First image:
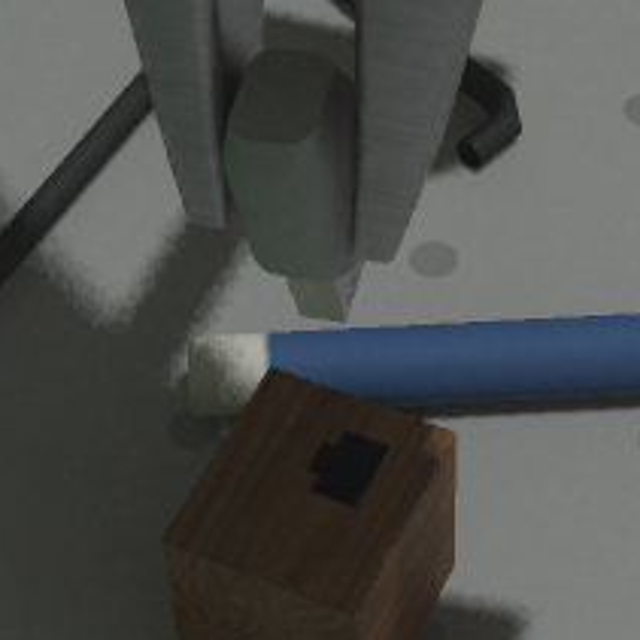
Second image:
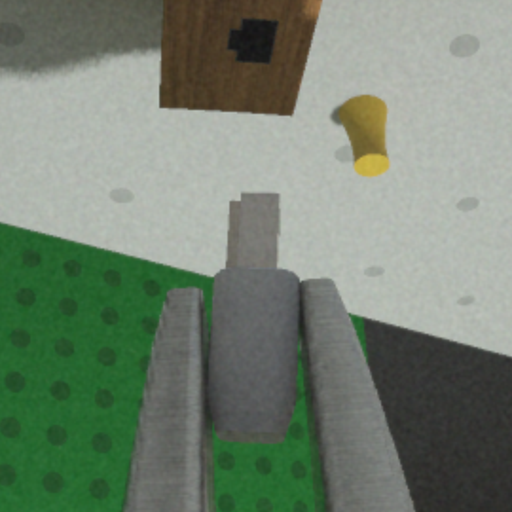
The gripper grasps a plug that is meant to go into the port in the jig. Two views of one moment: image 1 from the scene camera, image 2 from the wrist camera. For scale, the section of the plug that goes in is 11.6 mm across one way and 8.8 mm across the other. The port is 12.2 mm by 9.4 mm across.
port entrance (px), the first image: (350, 468)
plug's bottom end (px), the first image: (334, 285)
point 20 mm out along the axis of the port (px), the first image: (346, 388)
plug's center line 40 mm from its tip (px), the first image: (283, 102)
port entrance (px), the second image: (256, 41)
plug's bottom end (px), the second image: (261, 206)
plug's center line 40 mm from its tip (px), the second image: (251, 429)
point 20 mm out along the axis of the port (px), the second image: (260, 107)
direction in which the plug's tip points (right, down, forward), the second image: [0.06, -0.95, 0.31]
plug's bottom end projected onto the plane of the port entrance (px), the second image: (253, 44)
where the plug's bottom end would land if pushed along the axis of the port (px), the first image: (344, 472)

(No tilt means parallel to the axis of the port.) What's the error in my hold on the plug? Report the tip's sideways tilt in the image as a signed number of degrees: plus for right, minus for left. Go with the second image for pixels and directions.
4°

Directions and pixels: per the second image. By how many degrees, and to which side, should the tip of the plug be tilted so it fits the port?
4° to the left

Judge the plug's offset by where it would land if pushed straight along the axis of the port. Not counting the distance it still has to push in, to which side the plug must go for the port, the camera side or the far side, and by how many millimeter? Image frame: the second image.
To the camera side, 1.0 mm.

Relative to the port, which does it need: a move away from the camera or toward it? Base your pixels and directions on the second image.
toward

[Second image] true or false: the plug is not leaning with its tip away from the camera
true

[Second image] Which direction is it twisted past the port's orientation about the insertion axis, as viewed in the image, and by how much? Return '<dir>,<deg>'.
counterclockwise,9

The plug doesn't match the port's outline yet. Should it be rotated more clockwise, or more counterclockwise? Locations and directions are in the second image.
It should be rotated more clockwise.
